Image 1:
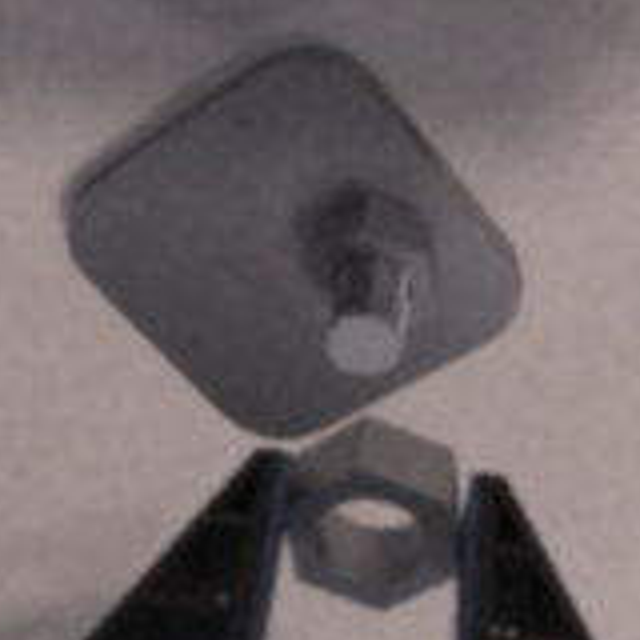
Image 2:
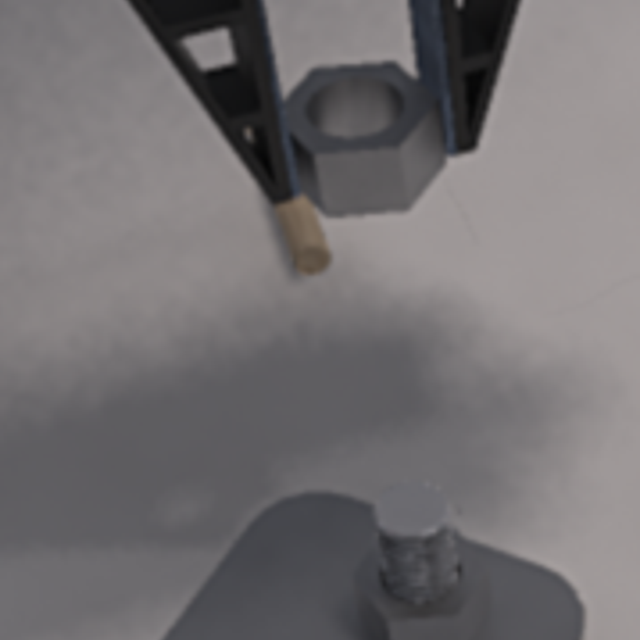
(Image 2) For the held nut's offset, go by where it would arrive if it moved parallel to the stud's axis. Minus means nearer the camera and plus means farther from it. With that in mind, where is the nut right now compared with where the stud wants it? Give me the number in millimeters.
+14.6 mm

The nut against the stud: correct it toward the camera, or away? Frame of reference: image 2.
toward the camera
